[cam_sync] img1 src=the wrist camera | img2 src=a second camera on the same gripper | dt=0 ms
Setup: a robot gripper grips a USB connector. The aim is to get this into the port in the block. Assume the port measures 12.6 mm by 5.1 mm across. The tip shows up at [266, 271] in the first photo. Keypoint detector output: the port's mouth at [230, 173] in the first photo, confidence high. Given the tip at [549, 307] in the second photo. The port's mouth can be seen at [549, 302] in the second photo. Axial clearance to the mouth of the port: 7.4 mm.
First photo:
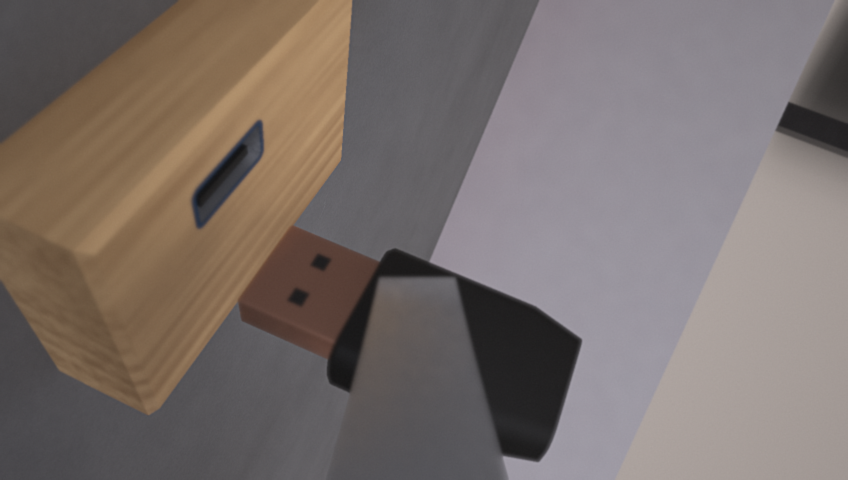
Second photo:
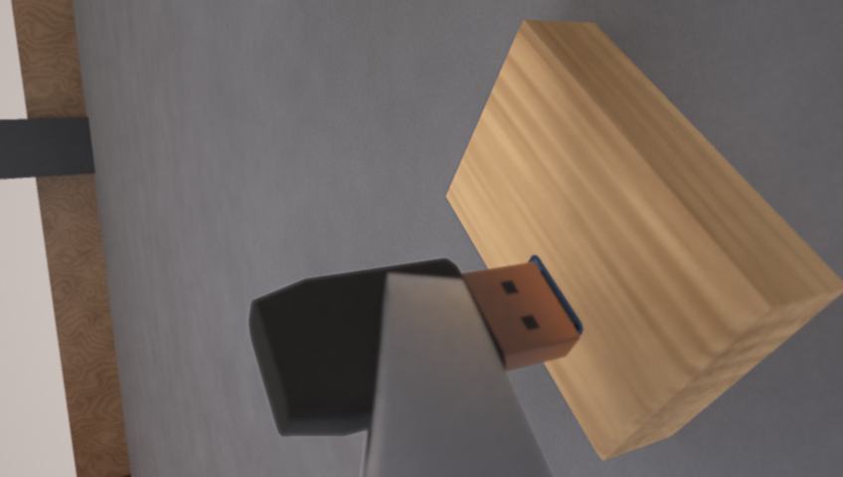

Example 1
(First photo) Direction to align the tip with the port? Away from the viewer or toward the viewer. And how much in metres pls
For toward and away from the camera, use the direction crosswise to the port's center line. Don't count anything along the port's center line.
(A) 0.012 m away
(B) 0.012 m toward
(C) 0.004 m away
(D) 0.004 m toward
D

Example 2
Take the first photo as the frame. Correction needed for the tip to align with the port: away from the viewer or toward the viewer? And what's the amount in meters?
0.004 m toward
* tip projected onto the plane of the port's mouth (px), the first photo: [210, 246]
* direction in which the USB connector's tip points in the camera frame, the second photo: [0.89, -0.12, 0.45]
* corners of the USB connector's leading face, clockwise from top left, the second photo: [534, 260], [582, 337], [566, 357], [520, 282]
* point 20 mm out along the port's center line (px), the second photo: [428, 327]
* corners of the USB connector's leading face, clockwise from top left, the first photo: [291, 223], [292, 245], [239, 321], [236, 300]
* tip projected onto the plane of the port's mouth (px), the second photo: [594, 298]
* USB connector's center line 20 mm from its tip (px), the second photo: [408, 337]
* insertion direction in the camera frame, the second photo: [0.88, -0.12, 0.46]

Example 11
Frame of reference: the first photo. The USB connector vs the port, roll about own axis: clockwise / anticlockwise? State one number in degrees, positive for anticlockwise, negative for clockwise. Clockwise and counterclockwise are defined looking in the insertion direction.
0.2

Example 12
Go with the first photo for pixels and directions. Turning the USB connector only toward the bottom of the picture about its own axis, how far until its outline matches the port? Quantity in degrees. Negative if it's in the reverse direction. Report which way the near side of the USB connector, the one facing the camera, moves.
-0.2

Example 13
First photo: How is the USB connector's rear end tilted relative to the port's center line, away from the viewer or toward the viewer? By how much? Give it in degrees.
0.3° toward
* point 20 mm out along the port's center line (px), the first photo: [390, 242]

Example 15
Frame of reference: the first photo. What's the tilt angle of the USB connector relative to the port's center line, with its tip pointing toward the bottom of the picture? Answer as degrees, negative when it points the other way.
1.0

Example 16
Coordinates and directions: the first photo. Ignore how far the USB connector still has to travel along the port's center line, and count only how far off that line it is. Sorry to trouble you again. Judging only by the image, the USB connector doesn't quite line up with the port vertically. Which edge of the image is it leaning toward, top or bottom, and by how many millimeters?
Bottom, 9 mm

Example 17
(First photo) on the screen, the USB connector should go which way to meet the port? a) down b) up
b
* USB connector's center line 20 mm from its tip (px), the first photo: [424, 339]
